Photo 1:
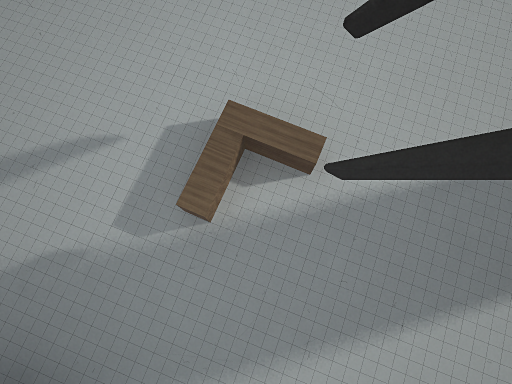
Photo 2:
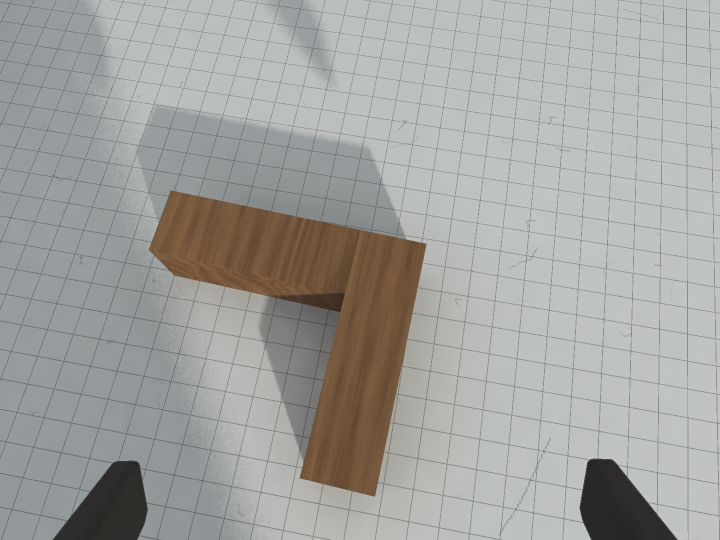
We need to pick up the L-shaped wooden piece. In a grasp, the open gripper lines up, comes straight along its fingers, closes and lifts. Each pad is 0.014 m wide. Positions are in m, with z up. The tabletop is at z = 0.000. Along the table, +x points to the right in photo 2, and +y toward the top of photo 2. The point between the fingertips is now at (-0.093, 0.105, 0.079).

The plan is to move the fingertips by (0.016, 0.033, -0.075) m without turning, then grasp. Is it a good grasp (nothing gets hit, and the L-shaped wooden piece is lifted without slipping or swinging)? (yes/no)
yes

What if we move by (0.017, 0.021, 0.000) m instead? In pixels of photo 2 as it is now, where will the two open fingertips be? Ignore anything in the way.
(246, 366) and (657, 363)

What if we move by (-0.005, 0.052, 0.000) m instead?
(148, 217) and (524, 215)

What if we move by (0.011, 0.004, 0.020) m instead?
(174, 463) and (708, 461)

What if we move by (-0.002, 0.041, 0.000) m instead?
(157, 268) and (545, 266)
